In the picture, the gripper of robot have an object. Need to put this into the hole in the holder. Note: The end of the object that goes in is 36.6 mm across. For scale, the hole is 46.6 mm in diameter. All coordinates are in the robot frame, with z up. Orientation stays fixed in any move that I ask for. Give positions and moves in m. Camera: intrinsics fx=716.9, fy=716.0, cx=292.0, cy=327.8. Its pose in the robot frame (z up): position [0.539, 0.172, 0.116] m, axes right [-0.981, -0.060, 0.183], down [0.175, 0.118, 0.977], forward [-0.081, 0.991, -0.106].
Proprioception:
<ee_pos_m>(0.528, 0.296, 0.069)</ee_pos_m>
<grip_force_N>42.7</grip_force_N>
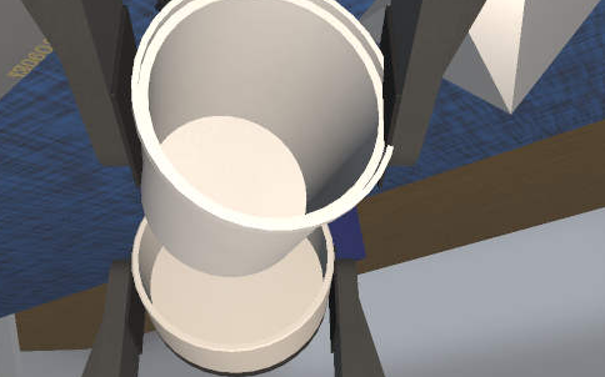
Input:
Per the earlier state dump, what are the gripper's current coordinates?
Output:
(0.528, 0.296, 0.069)
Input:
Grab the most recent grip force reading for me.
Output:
42.7 N
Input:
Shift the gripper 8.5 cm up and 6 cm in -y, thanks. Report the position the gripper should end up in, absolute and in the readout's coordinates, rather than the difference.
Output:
(0.528, 0.236, 0.154)
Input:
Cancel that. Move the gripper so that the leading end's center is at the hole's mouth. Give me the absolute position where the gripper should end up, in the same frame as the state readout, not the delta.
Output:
(0.529, 0.320, 0.077)
